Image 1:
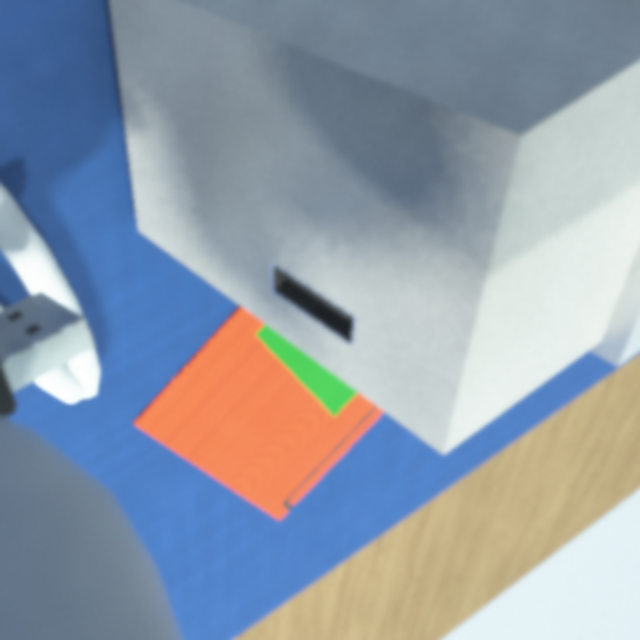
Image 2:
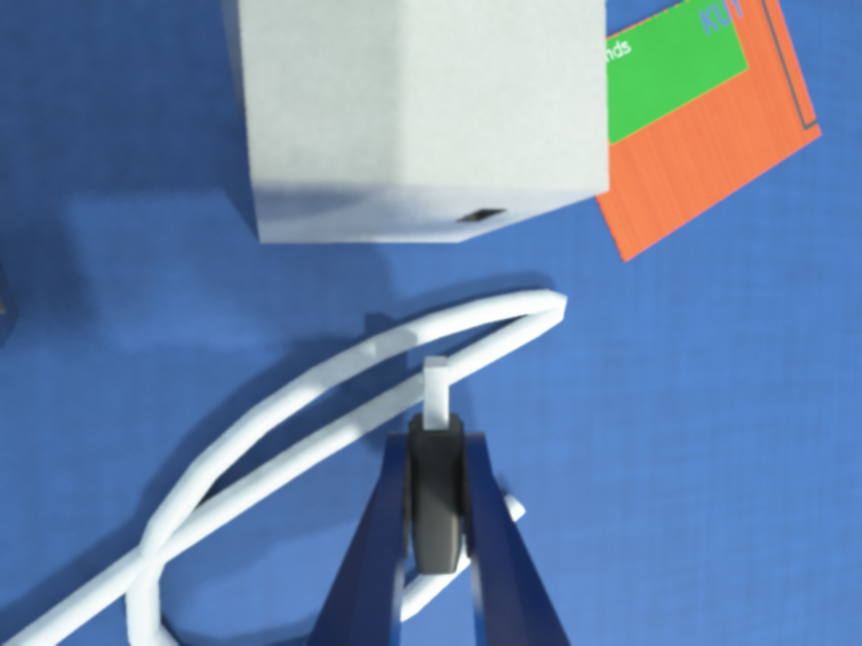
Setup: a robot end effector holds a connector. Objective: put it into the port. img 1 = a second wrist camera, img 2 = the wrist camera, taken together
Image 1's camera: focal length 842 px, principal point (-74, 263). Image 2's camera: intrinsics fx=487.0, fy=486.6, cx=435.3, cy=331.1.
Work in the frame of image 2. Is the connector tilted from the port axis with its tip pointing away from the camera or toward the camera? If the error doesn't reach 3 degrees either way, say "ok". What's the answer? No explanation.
ok

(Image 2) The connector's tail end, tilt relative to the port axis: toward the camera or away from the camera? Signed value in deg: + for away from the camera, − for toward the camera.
2
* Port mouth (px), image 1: (311, 303)

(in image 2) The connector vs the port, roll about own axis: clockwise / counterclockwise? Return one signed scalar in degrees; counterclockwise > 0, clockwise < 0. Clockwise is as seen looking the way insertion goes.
19

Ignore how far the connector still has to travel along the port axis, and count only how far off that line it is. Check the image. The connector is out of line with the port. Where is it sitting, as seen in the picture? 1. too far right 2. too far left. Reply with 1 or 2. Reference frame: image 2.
2

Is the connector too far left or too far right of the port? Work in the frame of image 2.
left

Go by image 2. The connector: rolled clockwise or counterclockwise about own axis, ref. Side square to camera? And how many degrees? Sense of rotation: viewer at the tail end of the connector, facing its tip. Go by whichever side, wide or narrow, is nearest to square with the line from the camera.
0 degrees
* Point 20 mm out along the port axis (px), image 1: (182, 386)
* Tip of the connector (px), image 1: (67, 317)

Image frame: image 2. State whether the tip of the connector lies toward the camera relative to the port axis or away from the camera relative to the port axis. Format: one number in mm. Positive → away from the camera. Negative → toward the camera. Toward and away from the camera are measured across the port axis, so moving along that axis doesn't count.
12.9

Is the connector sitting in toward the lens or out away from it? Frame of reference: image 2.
out
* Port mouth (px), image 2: (479, 215)
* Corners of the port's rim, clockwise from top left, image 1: (273, 264), (354, 317), (351, 344), (273, 290)
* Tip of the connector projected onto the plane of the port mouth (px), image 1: (222, 223)
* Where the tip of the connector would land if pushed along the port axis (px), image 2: (429, 229)

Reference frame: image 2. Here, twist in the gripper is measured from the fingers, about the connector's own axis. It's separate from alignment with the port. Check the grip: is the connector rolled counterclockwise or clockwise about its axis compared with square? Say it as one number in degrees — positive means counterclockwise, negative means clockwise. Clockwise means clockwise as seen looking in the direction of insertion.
0
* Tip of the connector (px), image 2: (435, 360)
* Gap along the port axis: 25.1 mm
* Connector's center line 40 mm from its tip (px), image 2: (437, 557)
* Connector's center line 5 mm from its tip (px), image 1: (34, 335)
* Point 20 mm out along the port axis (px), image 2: (484, 338)

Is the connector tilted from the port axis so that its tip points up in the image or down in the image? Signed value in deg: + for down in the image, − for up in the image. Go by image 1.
3

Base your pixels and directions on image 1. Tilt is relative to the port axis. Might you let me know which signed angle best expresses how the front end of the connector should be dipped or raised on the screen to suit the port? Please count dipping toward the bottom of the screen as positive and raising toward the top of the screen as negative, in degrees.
-3°
